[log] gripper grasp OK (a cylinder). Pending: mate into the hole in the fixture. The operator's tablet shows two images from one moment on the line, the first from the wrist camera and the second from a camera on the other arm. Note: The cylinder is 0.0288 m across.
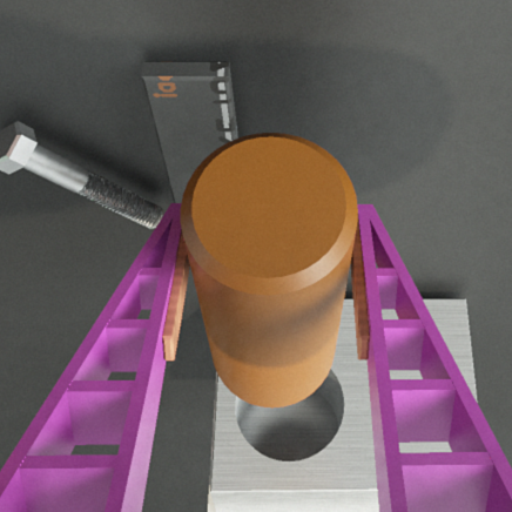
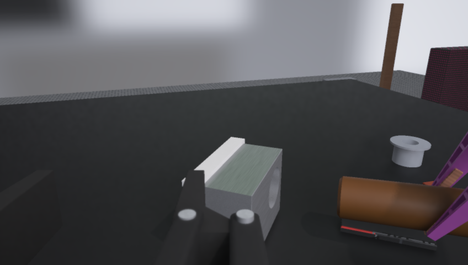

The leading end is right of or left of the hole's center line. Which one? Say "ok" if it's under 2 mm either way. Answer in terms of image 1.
Left
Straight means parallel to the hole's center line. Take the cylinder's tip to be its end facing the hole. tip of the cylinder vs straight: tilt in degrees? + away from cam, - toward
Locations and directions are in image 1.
+4°
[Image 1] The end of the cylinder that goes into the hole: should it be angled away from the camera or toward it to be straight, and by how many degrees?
Toward the camera, 4°
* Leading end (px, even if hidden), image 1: [273, 346]
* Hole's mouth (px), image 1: [290, 404]
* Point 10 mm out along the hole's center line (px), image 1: [290, 392]
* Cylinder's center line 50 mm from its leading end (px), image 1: [271, 268]
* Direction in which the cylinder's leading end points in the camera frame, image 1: [-0.05, 0.54, 0.84]
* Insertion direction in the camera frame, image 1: [-0.05, 0.59, 0.81]
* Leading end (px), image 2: [338, 196]
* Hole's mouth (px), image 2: [274, 187]
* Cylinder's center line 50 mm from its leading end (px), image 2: [421, 207]
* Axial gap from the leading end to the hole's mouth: 44.7 mm
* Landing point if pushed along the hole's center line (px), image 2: [275, 185]
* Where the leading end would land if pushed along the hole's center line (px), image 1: [275, 403]
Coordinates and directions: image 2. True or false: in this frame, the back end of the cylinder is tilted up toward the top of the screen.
True
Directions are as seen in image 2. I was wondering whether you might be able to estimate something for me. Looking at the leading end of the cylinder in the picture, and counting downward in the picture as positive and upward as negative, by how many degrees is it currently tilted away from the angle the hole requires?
+3°
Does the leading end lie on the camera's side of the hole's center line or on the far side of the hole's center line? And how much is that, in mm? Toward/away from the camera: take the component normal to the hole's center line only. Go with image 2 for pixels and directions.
Far side, 3.6 mm
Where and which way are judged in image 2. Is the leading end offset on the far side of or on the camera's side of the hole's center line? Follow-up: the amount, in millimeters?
Far side, 3.6 mm
